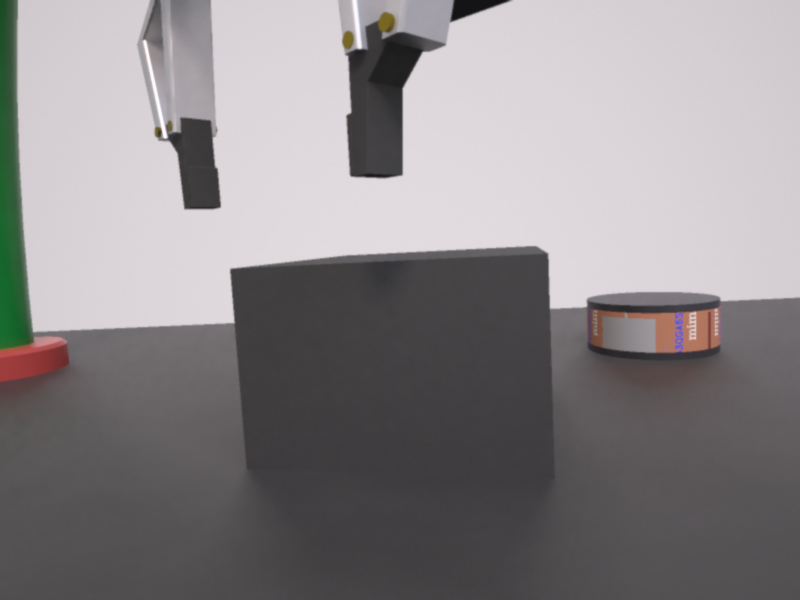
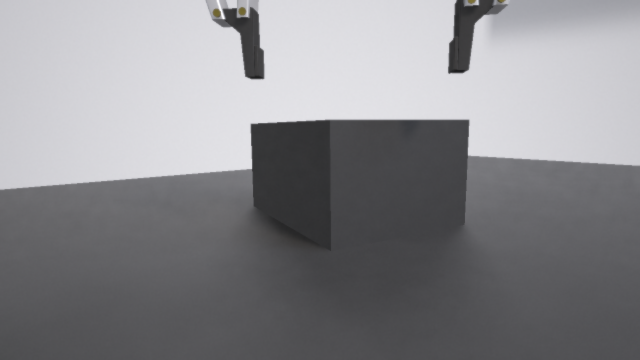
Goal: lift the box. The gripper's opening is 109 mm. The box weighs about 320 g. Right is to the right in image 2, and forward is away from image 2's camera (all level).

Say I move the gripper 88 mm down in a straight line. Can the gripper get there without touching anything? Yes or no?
Yes
